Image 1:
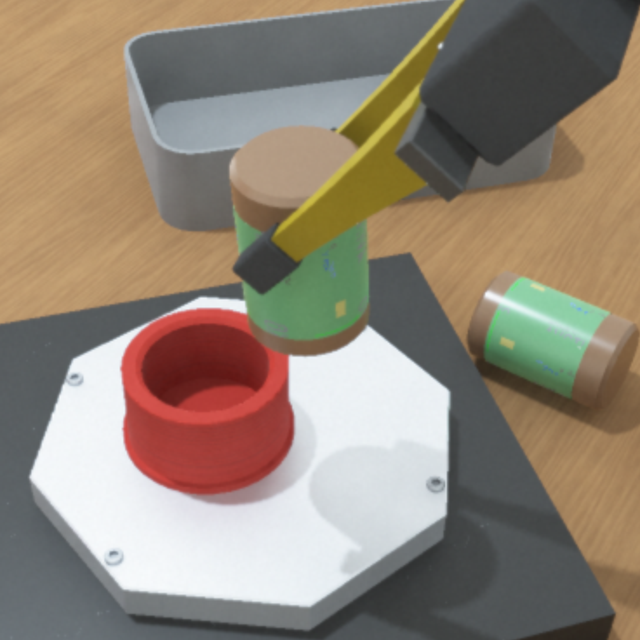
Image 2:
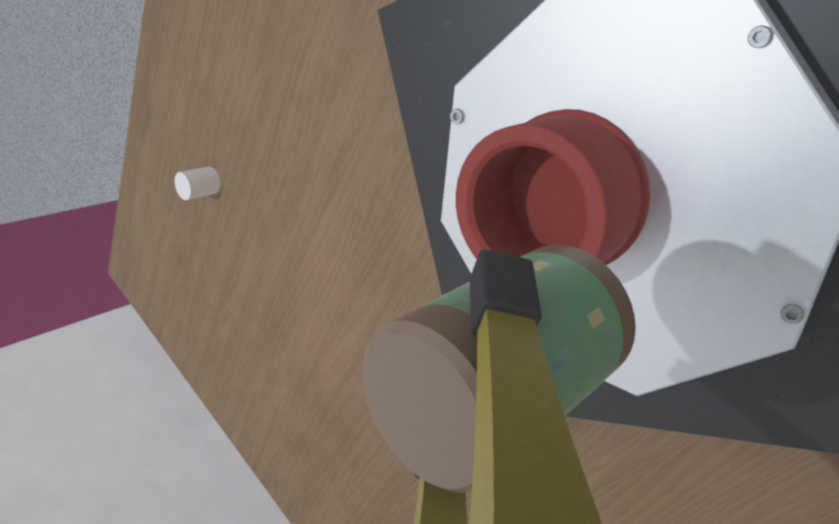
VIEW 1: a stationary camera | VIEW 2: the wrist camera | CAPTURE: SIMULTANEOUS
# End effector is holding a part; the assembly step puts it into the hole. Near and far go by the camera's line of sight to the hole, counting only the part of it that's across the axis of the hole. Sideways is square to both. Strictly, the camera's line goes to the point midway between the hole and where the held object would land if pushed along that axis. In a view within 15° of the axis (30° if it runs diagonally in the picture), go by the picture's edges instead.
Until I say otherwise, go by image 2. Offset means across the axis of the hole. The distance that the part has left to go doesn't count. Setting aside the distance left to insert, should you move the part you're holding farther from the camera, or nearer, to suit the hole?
Farther

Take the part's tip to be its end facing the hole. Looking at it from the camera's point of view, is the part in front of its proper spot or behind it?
front

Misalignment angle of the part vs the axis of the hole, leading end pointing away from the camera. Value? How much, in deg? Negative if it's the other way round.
-4

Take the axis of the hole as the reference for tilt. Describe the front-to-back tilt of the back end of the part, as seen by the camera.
Leaning away from the camera

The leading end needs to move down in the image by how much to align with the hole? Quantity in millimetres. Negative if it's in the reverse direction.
-33.8

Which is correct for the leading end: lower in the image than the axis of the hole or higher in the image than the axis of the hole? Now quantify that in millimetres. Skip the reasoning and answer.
33.8 mm lower

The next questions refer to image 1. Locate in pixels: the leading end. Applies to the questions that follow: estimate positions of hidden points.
[308, 318]

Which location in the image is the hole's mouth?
[205, 362]

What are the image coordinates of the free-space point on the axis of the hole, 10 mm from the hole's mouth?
[204, 341]

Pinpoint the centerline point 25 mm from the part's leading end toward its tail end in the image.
[304, 259]

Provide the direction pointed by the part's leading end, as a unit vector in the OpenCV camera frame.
[0.04, 0.73, 0.69]

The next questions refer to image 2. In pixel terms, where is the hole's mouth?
[523, 211]

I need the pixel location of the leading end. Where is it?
[571, 310]

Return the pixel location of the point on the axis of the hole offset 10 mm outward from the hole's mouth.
[508, 218]

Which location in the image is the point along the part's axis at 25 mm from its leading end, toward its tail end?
[520, 344]

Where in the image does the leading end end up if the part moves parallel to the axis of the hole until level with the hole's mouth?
[618, 274]

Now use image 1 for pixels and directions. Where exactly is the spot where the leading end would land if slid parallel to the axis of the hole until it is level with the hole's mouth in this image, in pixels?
[307, 392]

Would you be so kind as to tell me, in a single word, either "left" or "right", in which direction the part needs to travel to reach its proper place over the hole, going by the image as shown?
left

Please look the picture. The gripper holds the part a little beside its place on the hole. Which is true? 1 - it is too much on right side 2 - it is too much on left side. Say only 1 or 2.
1
